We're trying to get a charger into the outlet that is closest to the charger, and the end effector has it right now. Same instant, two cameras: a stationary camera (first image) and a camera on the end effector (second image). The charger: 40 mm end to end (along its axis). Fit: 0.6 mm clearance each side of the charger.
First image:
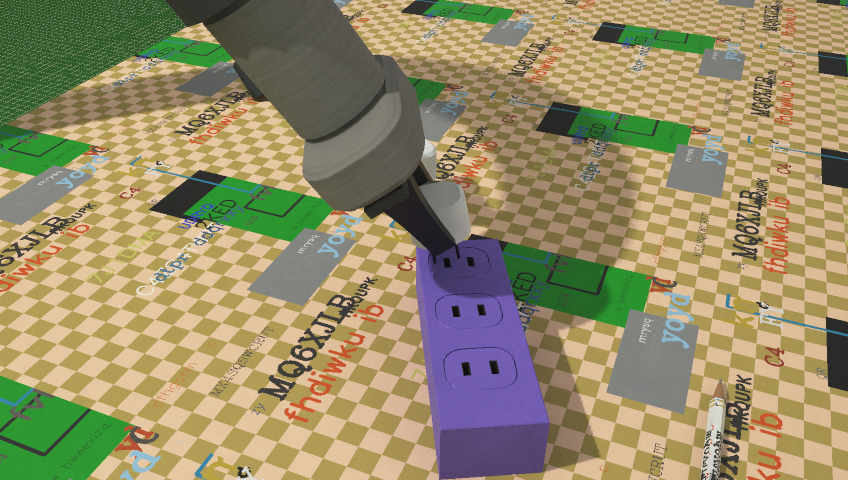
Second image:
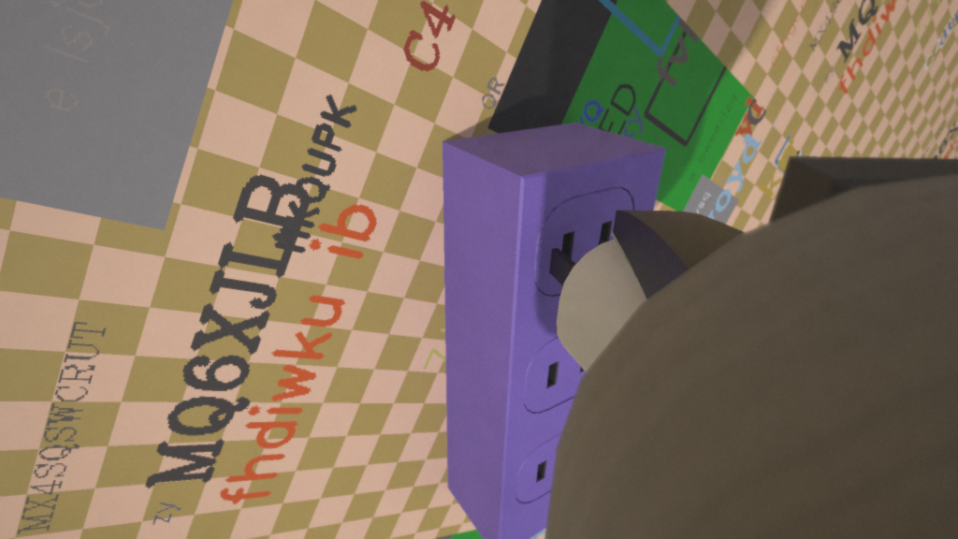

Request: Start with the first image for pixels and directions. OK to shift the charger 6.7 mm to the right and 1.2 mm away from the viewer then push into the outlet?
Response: Not yet. Swing the charger's tail end 10.8 deg to the right and 2.7 deg away from the viewer, pivoting on its tip. Then make that move, and push it straight in.

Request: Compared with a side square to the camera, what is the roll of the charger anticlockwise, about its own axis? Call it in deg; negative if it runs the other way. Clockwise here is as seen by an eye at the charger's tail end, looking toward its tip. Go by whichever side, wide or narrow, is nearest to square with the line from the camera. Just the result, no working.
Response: -1.3
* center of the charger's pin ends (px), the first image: (446, 257)
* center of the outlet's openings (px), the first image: (458, 262)
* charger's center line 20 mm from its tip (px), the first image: (440, 228)
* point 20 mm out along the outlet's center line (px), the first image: (460, 231)
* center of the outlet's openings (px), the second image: (586, 242)
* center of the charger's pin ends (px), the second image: (576, 255)
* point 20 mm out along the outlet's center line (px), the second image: (651, 276)
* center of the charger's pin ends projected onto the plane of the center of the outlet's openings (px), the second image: (566, 249)
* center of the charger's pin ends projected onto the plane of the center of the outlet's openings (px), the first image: (446, 263)

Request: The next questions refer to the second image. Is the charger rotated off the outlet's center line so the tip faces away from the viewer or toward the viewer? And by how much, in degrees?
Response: 8.6 deg away

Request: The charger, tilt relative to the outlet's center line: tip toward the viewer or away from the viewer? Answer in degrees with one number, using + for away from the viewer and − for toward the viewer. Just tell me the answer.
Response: 8.6

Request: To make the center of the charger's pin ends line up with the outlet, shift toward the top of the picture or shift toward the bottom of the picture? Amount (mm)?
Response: 3.9 mm up

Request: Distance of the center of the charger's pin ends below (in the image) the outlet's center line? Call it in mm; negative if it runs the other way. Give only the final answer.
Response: 3.9

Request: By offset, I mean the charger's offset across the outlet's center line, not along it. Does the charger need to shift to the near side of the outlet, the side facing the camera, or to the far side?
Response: far
